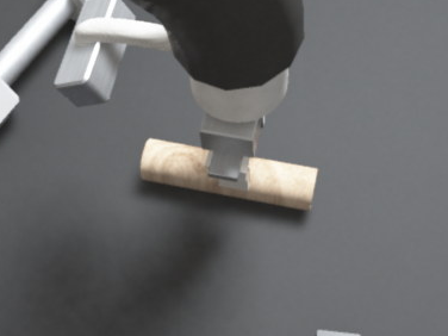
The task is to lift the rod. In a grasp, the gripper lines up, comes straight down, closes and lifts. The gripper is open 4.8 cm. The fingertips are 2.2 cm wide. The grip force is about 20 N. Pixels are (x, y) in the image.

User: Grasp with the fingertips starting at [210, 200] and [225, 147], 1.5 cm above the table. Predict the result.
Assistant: It's held firmly, and lifts cleanly.
